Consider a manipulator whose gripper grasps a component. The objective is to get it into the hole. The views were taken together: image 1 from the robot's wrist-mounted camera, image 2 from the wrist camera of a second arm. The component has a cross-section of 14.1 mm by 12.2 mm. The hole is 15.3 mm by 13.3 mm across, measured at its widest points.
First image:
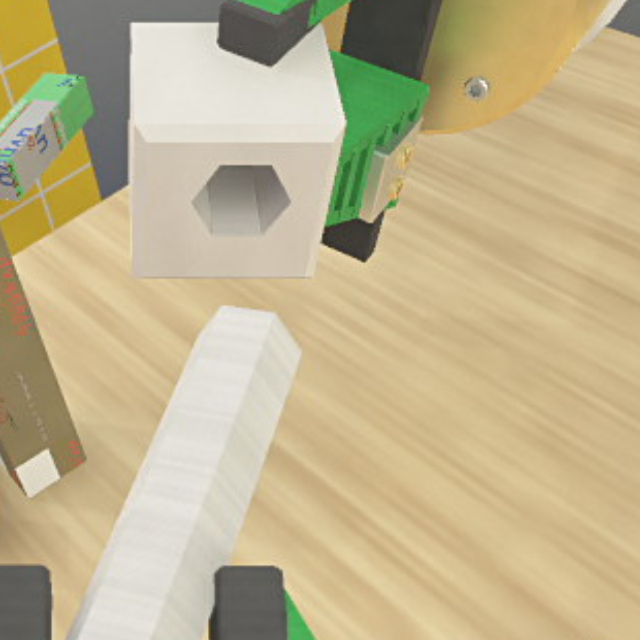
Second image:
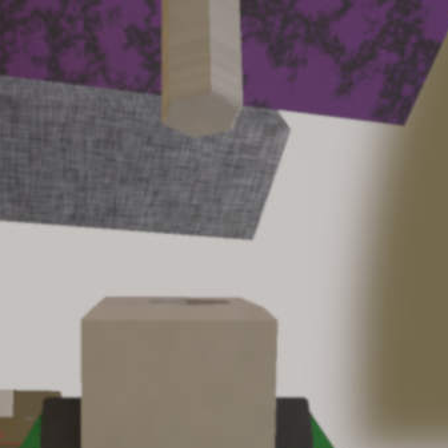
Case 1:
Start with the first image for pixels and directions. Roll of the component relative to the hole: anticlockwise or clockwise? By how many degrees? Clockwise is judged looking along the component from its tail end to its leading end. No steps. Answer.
7.9° anticlockwise
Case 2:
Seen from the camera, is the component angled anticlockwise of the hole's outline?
Yes
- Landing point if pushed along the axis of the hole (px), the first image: (232, 192)
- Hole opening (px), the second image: (189, 301)
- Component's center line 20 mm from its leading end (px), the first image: (205, 454)
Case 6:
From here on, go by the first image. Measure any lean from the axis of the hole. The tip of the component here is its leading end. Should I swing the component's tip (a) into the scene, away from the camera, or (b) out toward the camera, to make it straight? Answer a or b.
b
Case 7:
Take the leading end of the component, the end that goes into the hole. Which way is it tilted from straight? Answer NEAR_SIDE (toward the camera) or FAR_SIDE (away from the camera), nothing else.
FAR_SIDE
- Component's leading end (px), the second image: (201, 116)
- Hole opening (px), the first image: (241, 202)
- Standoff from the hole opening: 30.8 mm
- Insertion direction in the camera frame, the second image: [0.00, 0.99, 0.12]
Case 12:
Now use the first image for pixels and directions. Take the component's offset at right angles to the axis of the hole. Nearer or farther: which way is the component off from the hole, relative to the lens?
Nearer
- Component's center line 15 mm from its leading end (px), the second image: (200, 39)
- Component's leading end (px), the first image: (250, 341)
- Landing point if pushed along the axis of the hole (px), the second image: (199, 301)
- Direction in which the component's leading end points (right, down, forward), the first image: [0.34, -0.76, 0.56]
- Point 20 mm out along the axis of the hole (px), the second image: (190, 181)
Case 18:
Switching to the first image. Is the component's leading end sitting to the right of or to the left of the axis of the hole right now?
Left
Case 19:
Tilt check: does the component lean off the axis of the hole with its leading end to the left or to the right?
Right
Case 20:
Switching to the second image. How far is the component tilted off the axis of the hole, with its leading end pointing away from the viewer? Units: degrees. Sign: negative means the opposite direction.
-20.5
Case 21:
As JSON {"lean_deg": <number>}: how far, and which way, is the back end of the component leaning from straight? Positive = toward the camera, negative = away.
{"lean_deg": -20.5}
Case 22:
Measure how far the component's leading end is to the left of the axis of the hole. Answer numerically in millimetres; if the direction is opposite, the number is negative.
-1.7
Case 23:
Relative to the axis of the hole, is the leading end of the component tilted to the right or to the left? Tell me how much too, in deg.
1.3° right
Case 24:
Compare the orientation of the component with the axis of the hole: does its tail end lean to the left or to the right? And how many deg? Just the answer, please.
1.3° left
